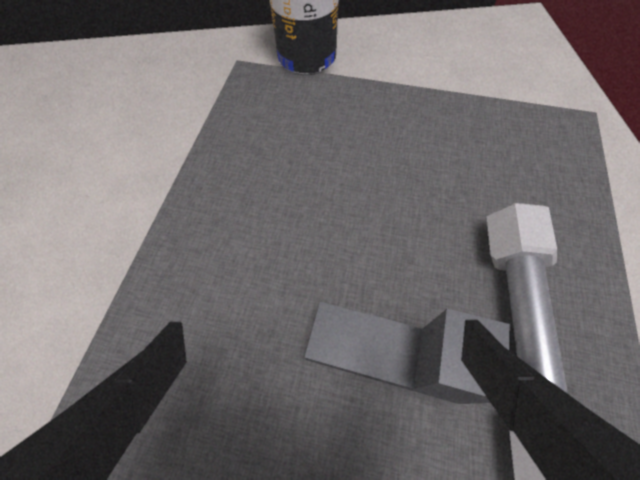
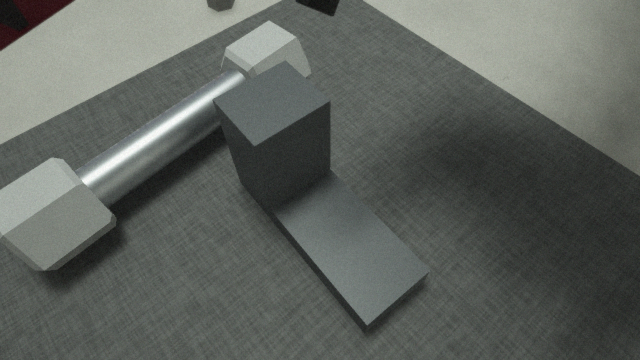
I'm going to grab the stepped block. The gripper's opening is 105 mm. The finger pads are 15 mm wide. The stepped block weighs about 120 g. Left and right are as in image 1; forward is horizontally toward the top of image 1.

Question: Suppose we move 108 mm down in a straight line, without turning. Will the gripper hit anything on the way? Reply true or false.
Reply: true
